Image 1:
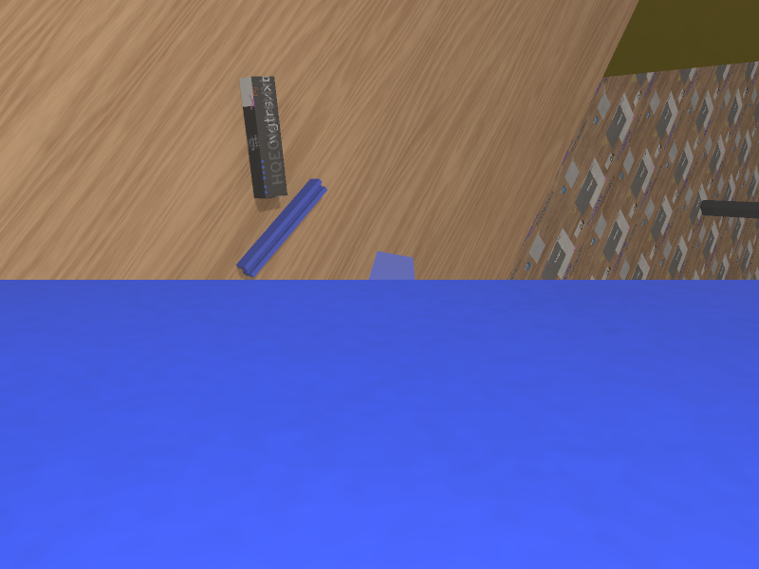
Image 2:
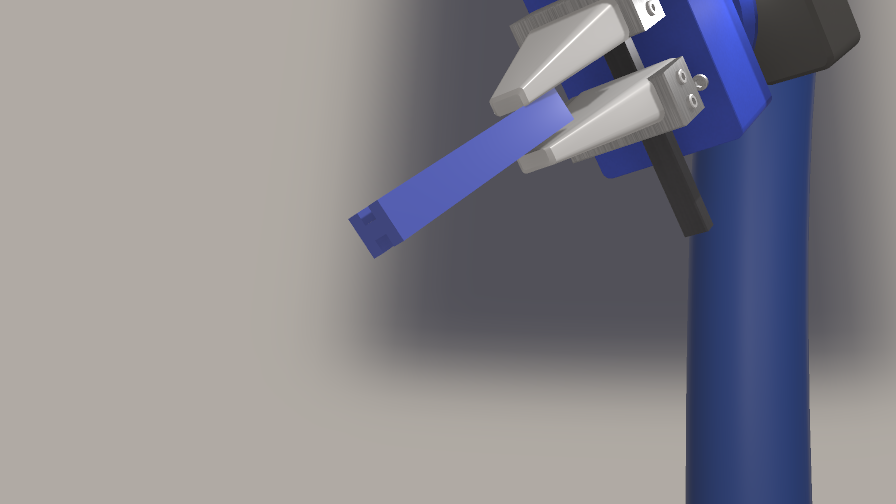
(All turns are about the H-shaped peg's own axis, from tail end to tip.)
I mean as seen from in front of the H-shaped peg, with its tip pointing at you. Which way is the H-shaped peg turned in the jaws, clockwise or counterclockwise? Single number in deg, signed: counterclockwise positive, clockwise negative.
+10
